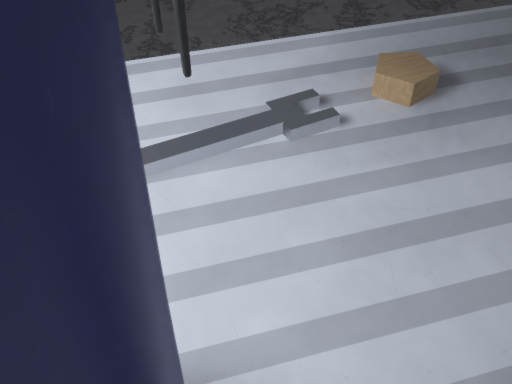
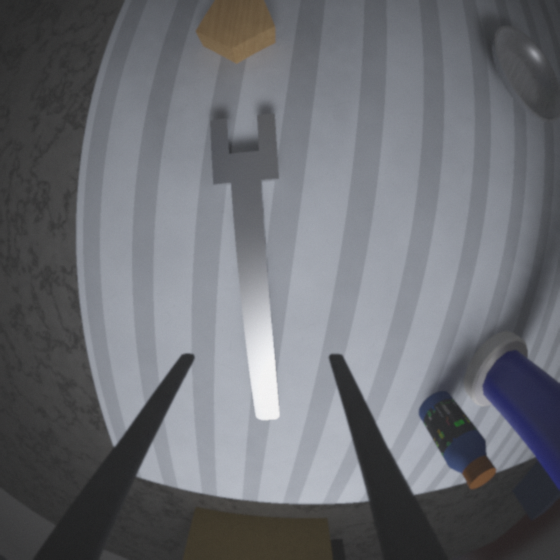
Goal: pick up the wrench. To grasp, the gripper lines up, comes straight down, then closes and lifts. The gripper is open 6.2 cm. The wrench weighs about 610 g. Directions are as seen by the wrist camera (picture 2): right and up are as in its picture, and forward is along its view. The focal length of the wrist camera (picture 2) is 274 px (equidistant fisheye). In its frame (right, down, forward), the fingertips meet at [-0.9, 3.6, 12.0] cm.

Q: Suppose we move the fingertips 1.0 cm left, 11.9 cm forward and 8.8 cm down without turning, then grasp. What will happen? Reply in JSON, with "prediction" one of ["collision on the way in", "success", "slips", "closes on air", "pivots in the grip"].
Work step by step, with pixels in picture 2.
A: Open fingertips: [228, 409] and [293, 410]
Their height above the table: 0.6 cm
Way in: clear.
The fingers overlap it by 0.7 cm from their tips.
Width at the pads: 2.0 cm
Once gripped, the pads press on it head-on.
Weight: about 610 g
Center of mass: [253, 272], 13.4 cm horizontally from the middle of where it's gripped
That's more twist than the pads can resist.
Answer: {"prediction": "pivots in the grip"}

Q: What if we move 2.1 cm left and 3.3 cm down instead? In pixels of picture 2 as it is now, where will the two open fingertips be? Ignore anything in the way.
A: [162, 414] and [282, 421]

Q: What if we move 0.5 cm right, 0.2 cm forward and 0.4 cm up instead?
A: [205, 348] and [338, 347]
